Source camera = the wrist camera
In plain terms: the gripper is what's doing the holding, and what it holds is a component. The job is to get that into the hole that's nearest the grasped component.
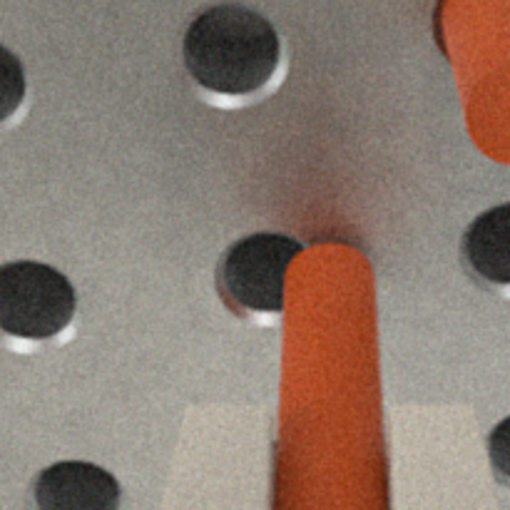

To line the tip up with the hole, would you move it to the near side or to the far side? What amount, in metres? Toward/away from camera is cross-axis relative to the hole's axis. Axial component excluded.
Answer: far side, 0.0004 m

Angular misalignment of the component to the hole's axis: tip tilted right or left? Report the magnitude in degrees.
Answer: left, 0.3 degrees

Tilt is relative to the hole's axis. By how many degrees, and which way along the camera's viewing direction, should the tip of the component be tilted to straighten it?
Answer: 3.8° away from the camera

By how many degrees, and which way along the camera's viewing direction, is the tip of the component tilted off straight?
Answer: 3.8° toward the camera

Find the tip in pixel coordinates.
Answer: x=330, y=281

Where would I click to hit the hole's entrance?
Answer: x=269, y=278

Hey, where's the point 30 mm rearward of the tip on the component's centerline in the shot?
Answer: x=330, y=463

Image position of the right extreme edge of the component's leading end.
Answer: x=375, y=282

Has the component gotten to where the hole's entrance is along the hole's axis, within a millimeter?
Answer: yes

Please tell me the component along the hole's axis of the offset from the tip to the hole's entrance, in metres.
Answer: 0.0005 m

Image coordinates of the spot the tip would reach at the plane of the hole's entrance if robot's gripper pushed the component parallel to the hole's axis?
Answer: x=330, y=278

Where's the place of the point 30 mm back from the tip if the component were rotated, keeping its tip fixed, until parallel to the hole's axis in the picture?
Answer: x=330, y=448
